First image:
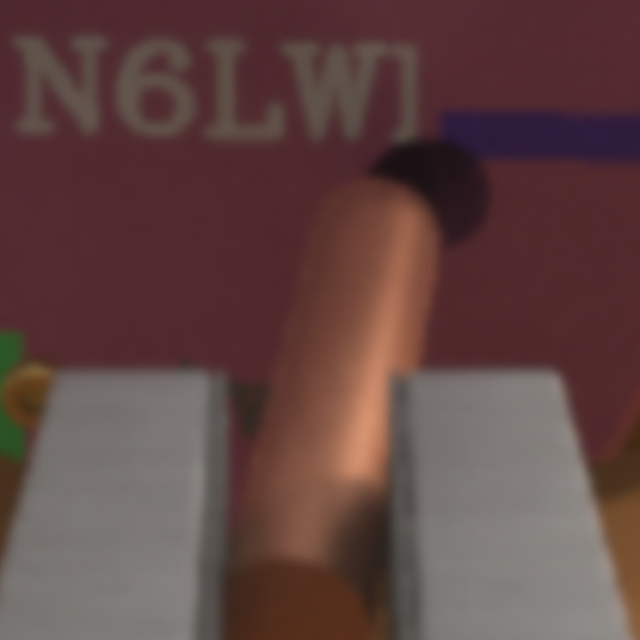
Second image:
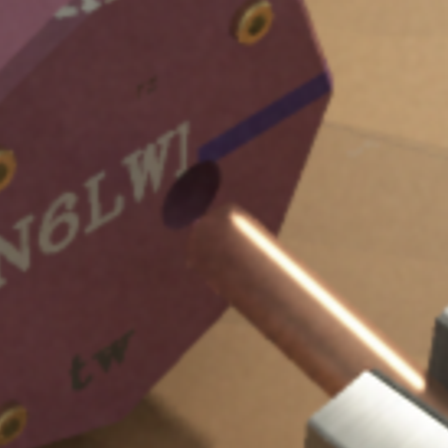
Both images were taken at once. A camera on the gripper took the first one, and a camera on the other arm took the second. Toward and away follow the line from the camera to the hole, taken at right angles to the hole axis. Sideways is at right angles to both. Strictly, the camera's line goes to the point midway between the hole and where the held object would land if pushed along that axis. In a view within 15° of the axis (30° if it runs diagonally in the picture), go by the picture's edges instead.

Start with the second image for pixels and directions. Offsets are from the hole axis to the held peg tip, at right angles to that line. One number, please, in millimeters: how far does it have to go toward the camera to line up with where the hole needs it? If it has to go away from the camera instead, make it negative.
-2.8 mm
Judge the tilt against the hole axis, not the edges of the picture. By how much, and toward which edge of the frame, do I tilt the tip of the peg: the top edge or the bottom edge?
4.0° toward the bottom edge
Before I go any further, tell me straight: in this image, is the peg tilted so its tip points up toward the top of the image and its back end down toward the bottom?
Yes
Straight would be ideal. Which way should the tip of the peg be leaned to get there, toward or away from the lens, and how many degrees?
Toward the lens, 3.6°
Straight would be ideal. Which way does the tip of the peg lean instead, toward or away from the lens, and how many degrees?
Away from the lens, 3.6°
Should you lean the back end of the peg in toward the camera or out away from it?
away
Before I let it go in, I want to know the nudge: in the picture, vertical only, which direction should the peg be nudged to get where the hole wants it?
Up
